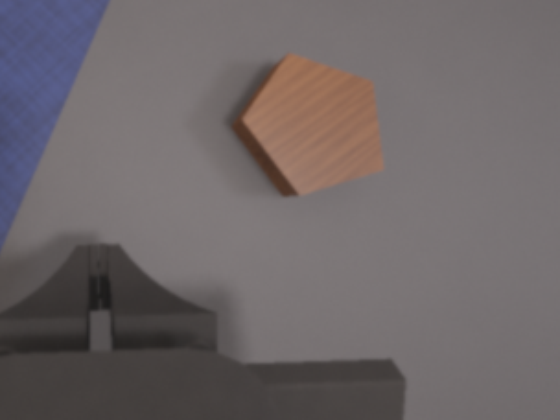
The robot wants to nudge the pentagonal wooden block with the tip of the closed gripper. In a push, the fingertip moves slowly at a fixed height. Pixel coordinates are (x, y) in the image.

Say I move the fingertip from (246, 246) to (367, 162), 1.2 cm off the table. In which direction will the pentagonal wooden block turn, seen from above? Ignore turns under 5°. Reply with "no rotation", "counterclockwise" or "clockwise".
counterclockwise
